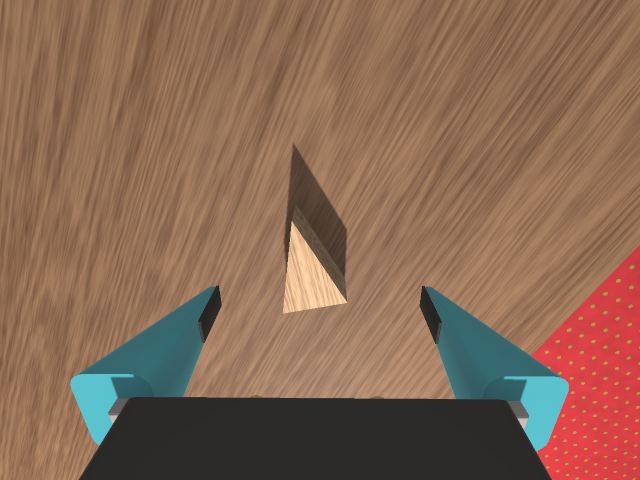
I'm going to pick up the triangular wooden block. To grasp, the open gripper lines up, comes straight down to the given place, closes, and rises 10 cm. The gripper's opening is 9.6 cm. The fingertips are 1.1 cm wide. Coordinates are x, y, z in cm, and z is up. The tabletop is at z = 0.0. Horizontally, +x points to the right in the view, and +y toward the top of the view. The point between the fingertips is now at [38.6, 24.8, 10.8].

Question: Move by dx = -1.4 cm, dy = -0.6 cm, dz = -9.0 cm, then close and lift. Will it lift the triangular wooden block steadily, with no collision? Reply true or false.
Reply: true
